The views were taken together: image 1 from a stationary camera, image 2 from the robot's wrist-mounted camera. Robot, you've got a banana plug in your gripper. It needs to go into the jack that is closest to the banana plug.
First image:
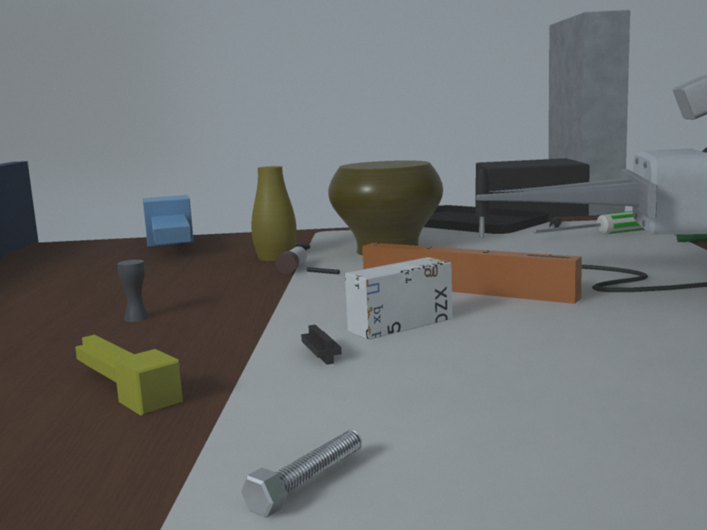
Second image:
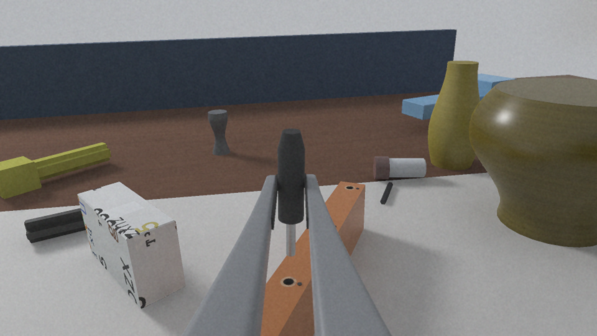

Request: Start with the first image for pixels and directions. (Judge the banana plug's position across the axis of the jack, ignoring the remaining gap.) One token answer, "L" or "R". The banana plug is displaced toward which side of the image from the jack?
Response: L

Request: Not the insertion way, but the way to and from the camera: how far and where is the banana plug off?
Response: 1.3 mm too far from the camera

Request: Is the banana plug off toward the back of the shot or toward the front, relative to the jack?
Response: Toward the back

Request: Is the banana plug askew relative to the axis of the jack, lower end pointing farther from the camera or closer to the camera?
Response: Closer

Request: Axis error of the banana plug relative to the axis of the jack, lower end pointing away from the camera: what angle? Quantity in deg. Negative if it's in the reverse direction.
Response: -2
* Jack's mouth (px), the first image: x=485, y=252
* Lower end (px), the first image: x=481, y=238
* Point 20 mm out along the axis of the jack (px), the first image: x=485, y=227
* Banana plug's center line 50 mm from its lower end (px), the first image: x=482, y=175
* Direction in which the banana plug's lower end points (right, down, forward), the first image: [0.02, 0.98, 0.18]
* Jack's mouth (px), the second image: x=288, y=281
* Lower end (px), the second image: x=290, y=254
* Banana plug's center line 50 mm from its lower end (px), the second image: x=291, y=143
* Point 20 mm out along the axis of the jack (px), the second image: x=286, y=241
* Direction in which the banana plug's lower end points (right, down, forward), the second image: [-0.01, 0.92, 0.39]
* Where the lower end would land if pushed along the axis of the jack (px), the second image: x=291, y=277
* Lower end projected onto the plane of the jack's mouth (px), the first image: x=481, y=252

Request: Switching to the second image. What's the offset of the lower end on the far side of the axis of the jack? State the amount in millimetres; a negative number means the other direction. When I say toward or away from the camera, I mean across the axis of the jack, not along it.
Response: 3.0

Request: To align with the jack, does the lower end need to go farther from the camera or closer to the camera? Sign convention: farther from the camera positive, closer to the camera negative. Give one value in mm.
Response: -3.0
